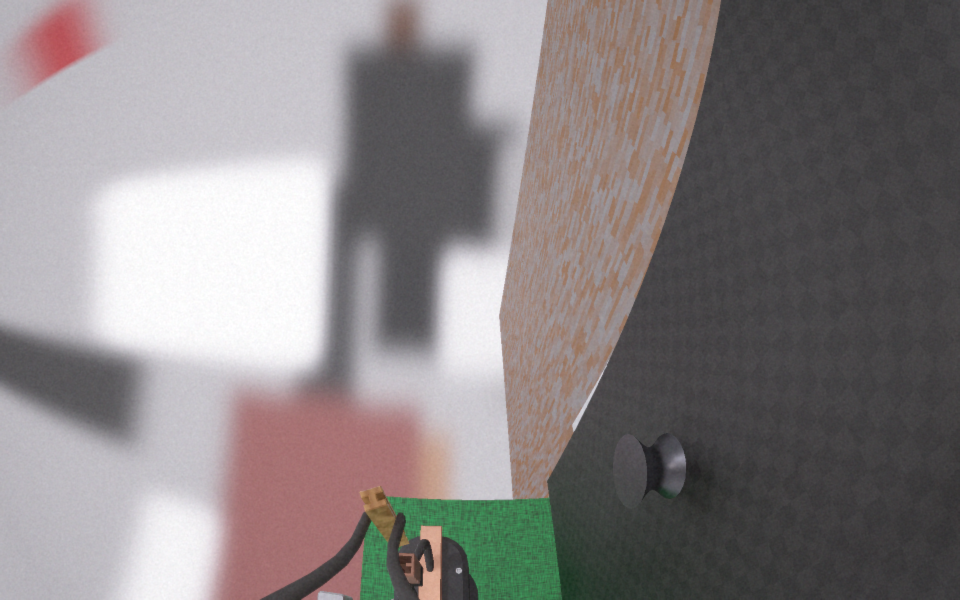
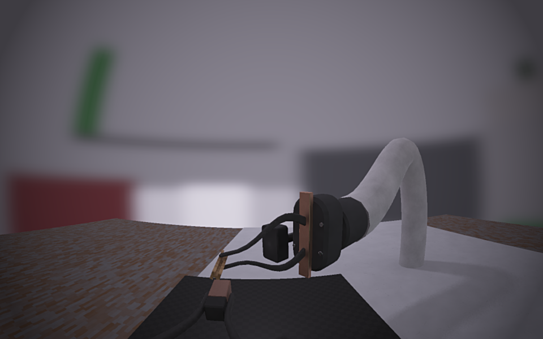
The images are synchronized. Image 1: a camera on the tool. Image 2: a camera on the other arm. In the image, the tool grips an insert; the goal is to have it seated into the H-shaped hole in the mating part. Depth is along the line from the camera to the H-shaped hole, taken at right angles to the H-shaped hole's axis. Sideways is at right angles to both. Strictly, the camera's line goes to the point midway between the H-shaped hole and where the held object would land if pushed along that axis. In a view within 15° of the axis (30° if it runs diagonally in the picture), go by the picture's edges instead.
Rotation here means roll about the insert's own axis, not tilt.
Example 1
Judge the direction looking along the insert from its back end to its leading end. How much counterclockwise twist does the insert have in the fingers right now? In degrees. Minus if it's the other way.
23

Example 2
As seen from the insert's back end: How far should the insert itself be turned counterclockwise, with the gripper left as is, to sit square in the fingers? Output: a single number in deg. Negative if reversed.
-23

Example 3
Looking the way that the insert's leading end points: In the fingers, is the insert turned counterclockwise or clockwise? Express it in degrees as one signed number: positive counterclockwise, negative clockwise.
23

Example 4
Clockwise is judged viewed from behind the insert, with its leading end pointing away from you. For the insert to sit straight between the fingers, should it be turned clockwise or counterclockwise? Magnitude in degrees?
Clockwise, 23°

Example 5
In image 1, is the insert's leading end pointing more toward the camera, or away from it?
Away
